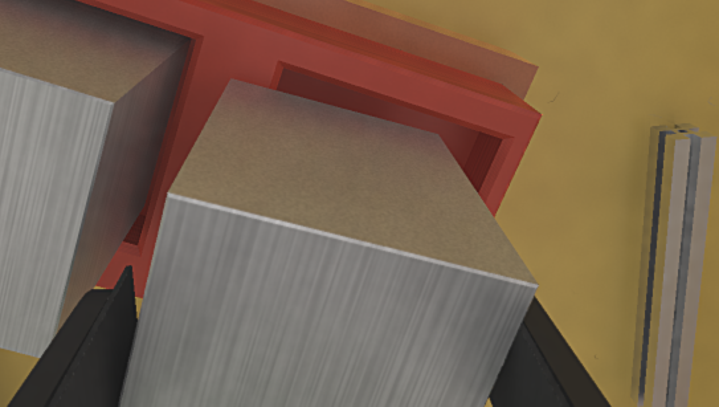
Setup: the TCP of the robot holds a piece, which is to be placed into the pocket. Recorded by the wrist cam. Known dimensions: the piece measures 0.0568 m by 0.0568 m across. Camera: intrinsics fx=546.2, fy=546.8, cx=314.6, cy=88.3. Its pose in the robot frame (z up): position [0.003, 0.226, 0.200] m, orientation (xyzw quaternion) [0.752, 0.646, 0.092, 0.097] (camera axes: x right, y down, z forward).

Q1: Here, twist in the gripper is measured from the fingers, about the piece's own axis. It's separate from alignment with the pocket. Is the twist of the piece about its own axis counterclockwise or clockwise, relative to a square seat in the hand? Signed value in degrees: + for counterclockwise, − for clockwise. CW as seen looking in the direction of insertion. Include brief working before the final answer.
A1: Across its leading end, its midline runs from (206, 175) to (404, 225)
Square in the fingers, that would run from (204, 201) to (409, 200)
So it's rolled about 16° clockwise
Final answer: -16
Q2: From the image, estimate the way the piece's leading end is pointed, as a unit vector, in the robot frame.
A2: [0.00, 0.00, -1.00]
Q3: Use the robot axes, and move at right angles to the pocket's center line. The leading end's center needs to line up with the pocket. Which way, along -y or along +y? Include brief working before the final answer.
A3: Move right ≈ 13.5 mm, along [0.06, 1.00, 0.00]
Move to the far side ≈ 5.1 mm, along [1.00, -0.06, 0.00]
y: 13.5 × 1.0 + 5.1 × -0.06 = 13.2 mm
Final answer: +y
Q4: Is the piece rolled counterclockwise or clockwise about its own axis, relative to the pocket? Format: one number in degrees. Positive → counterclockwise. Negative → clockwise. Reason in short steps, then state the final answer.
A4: Across its leading end, its midline runs from (206, 175) to (404, 225)
Matched to the pocket, that would run from (207, 170) to (402, 229)
So it's rolled about 3° counterclockwise
Final answer: +3
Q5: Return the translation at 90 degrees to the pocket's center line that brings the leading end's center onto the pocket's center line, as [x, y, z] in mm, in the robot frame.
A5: [5.9, 13.1, 0.0]
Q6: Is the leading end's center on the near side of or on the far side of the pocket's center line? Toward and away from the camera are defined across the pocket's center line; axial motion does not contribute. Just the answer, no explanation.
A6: near side
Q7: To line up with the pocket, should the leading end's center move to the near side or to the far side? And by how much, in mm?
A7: far side, 5.1 mm
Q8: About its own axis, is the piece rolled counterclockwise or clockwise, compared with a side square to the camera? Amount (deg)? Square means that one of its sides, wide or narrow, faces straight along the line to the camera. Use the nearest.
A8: clockwise, 15°
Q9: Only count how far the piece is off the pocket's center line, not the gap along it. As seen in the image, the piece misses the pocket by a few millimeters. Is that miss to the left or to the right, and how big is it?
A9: To the left, 13.5 mm
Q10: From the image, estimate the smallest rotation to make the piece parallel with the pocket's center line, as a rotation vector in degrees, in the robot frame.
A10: [0, 0, 0]
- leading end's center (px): (307, 200)
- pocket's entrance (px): (356, 209)
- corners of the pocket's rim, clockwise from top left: (283, 69), (505, 141), (419, 330), (215, 272)
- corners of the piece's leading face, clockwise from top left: (231, 77), (437, 133), (374, 309), (184, 264)
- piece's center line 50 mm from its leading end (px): (306, 323)
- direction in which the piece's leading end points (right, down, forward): [-0.01, -0.26, 0.96]
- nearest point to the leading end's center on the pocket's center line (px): (357, 213)
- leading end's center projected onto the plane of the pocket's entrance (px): (307, 196)
